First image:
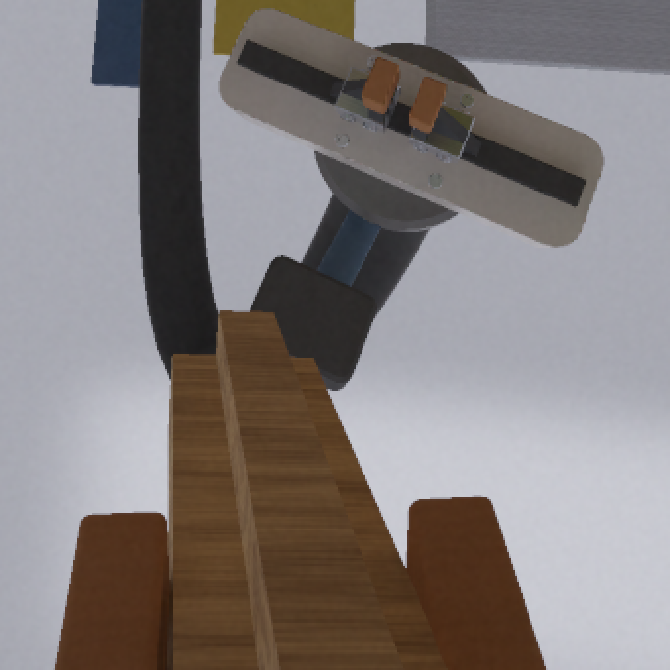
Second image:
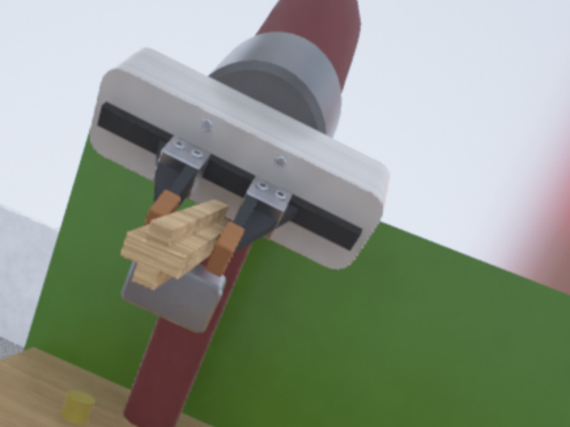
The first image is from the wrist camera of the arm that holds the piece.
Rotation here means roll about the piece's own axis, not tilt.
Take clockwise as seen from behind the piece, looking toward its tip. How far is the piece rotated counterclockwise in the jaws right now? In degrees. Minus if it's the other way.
-5
